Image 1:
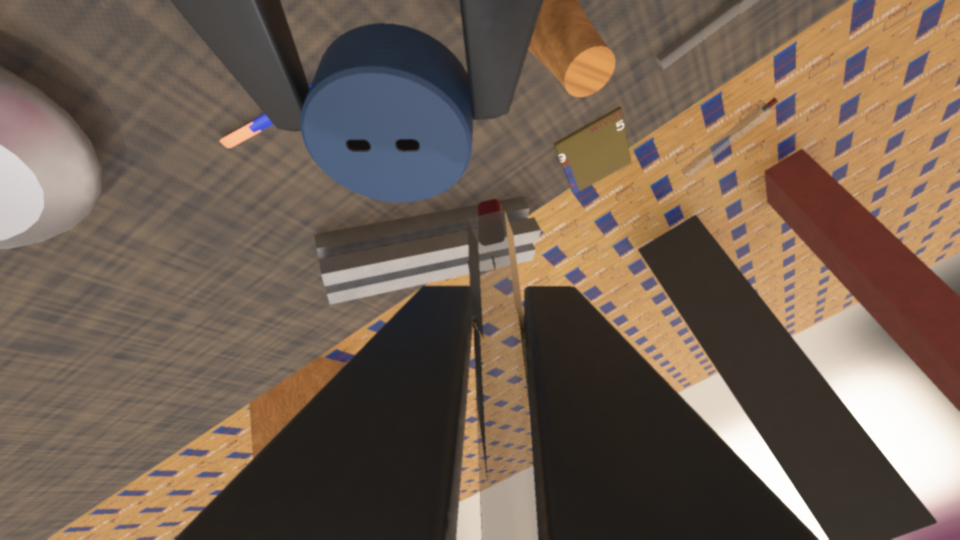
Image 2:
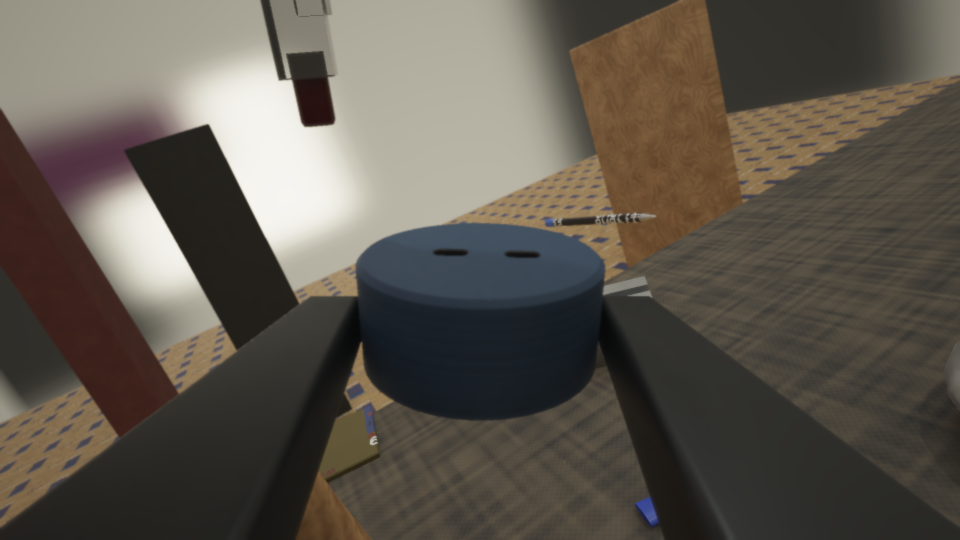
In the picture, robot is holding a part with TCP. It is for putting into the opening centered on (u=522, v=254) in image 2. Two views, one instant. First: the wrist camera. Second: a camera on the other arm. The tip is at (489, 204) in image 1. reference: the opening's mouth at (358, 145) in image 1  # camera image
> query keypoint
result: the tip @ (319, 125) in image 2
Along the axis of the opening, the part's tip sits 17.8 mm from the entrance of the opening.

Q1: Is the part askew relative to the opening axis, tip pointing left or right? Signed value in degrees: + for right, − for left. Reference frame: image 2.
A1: 5
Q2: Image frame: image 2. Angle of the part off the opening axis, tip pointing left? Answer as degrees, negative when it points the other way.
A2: -5
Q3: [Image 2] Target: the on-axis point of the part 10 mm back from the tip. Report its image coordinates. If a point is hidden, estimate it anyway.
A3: (303, 44)
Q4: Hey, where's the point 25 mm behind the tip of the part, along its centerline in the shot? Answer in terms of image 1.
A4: (497, 313)
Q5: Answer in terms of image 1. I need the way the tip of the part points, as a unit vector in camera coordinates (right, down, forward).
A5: [-0.04, -0.76, 0.65]
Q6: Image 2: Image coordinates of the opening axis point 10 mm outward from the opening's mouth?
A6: (525, 185)
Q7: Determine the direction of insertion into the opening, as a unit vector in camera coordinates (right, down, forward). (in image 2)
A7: [-0.01, 0.94, 0.34]
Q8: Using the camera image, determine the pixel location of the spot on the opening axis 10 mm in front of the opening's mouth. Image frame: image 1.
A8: (349, 178)
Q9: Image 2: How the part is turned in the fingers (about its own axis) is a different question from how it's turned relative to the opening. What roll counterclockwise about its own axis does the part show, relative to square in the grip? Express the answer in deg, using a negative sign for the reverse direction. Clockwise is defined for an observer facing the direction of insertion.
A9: 15
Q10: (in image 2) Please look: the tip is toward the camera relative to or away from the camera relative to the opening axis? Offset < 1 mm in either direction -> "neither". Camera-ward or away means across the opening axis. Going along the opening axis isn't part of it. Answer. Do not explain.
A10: Away
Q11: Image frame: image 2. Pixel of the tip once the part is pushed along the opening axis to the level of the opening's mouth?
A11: (331, 250)
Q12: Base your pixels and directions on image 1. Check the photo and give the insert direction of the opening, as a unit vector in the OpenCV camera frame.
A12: [0.03, -0.81, 0.58]
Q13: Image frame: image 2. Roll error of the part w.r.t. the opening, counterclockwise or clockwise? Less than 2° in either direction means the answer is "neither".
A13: Counterclockwise
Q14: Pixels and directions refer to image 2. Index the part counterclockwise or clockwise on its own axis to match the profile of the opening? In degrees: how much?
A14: 15° clockwise
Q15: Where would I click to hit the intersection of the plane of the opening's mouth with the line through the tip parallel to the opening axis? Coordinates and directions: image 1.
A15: (490, 142)
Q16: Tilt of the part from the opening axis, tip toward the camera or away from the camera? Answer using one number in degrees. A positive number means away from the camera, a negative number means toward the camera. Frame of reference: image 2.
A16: 4
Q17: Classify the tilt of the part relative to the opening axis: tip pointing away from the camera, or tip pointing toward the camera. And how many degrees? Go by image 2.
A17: 4° away
